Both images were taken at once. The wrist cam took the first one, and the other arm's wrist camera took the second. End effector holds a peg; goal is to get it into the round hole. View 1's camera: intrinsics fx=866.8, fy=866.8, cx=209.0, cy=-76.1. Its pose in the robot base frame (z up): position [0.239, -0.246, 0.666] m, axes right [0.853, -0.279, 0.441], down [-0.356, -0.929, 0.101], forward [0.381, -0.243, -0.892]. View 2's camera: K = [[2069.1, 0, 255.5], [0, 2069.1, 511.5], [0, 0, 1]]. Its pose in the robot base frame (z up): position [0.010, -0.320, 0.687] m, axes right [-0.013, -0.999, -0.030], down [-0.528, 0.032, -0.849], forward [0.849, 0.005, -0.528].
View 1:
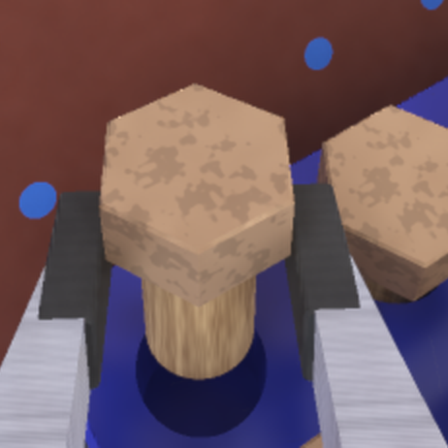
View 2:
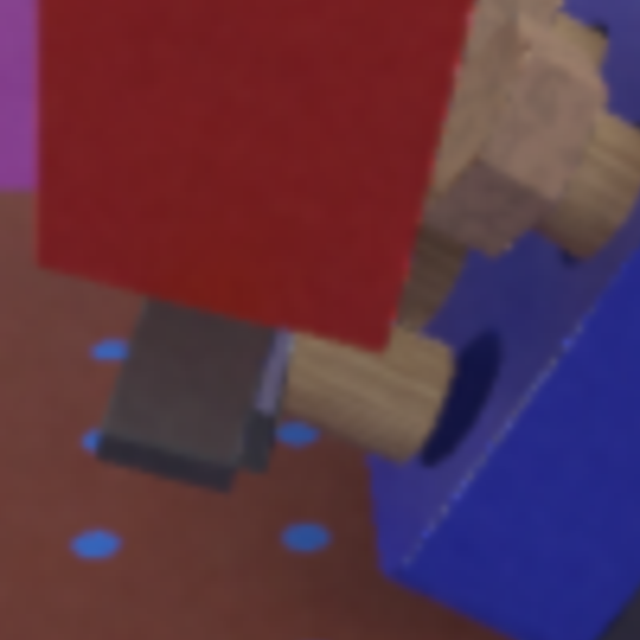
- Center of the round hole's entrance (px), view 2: [459, 398]
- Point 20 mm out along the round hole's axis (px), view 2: [338, 335]
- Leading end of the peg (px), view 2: [424, 406]

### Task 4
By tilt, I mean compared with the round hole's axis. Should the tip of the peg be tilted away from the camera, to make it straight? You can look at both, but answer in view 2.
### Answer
Yes
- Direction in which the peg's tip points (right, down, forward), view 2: [0.92, 0.37, 0.16]
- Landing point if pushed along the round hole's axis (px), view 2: [439, 414]

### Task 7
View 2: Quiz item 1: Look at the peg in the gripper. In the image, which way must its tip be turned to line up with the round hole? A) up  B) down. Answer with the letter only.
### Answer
B

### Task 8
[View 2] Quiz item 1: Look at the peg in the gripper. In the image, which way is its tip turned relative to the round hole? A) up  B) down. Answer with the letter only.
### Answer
A
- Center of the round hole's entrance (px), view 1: [201, 364]
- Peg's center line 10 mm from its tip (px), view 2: [360, 380]
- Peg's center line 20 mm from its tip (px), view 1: [198, 252]

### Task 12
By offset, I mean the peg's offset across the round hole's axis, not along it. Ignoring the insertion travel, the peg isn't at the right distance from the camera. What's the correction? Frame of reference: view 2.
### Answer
Bring it closer to the camera.

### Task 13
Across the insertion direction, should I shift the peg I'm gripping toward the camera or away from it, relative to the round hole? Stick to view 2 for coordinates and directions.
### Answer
I should shift it toward the camera.
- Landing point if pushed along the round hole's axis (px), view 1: [200, 331]
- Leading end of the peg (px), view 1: [199, 324]

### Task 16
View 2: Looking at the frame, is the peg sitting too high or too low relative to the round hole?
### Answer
Too low

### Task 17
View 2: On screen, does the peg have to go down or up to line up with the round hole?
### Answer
Up

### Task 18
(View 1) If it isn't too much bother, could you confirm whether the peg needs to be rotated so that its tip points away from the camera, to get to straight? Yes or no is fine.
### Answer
Yes

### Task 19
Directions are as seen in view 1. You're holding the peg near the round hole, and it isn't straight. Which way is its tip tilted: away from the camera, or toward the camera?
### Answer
toward
